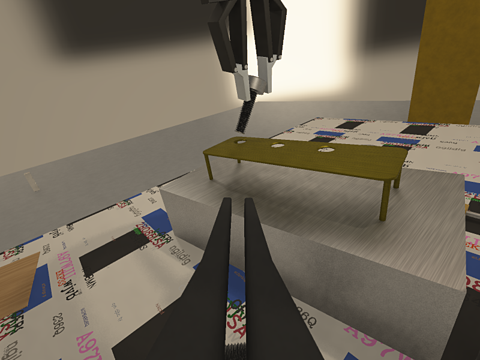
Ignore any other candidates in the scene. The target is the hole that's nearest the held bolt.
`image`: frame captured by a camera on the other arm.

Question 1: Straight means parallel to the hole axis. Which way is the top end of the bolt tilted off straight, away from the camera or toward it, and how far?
Away from the camera, 15 degrees
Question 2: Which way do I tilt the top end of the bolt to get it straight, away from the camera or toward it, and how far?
Toward the camera, 15 degrees
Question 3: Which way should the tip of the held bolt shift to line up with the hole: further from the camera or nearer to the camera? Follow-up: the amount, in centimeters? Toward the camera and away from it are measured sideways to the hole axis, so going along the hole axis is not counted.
Unclear from this view: somewhere between 1.5 cm nearer and 0.5 cm further. I'd look again from closer, or from another side.
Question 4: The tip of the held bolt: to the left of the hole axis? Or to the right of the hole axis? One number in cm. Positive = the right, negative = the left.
0.1
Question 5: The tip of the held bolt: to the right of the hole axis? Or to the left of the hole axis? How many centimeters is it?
right, 0.1 cm
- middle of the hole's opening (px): (239, 141)
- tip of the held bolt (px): (239, 132)
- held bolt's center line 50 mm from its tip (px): (250, 96)
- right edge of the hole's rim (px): (245, 140)
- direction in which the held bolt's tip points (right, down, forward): [-0.31, 0.93, 0.18]
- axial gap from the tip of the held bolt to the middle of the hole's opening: 1.1 cm
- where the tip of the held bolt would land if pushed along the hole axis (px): (240, 140)
